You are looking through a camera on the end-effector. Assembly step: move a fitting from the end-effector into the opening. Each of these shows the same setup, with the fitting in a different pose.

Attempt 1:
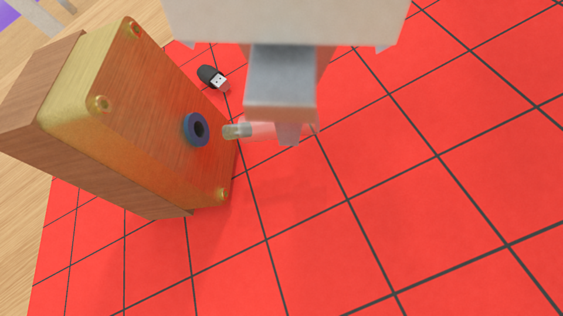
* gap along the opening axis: 11 mm

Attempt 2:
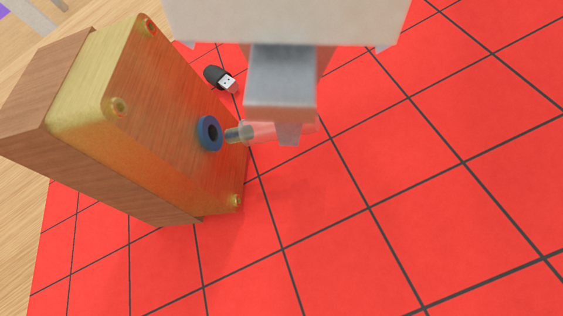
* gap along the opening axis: 0 mm

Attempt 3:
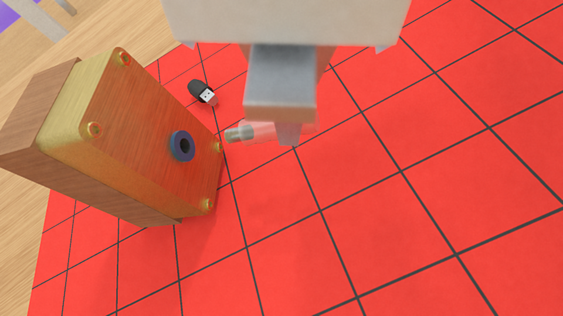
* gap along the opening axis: 27 mm

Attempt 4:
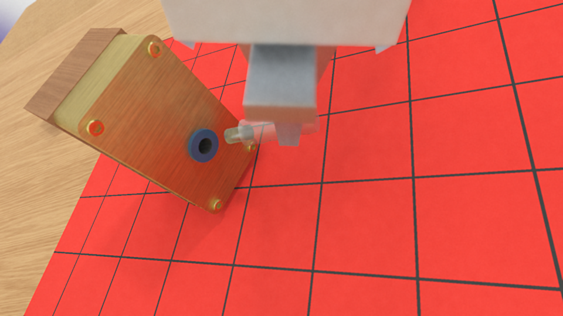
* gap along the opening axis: 7 mm

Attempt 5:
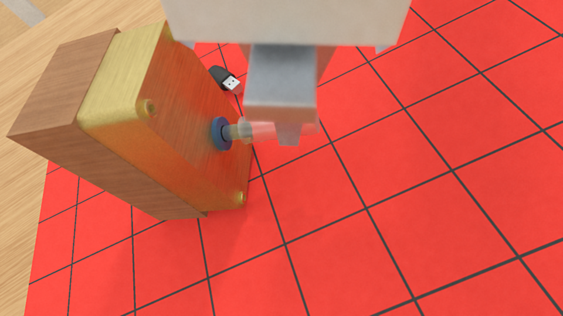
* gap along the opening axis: 0 mm

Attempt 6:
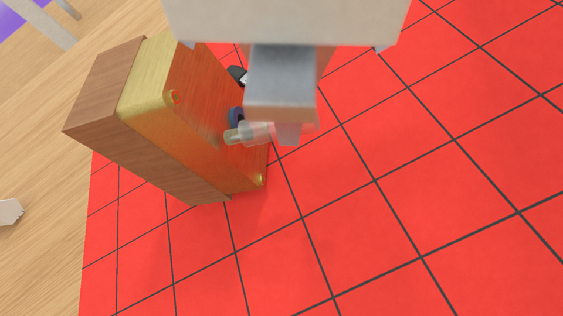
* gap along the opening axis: 1 mm

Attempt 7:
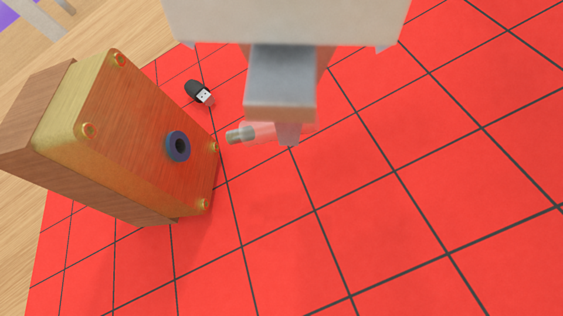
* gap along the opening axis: 30 mm
